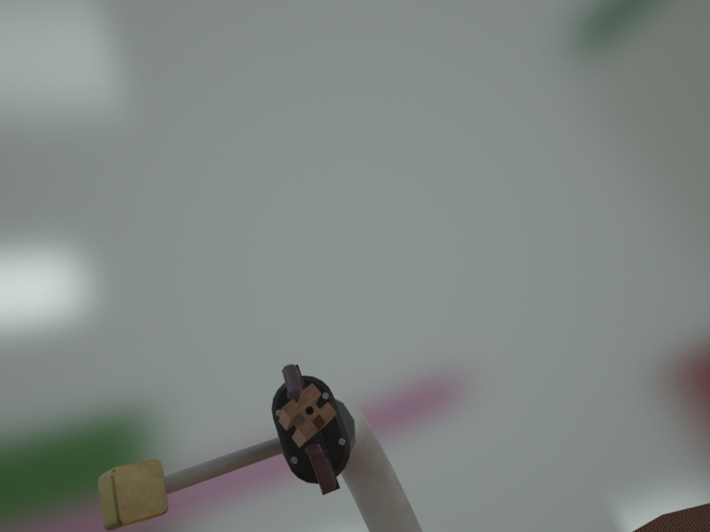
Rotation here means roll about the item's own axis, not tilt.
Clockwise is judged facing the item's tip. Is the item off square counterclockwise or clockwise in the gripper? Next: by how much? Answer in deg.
counterclockwise, 20°
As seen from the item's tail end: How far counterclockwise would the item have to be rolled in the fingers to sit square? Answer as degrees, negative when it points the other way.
20
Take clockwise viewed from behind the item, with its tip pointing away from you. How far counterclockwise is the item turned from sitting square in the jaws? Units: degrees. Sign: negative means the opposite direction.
-20
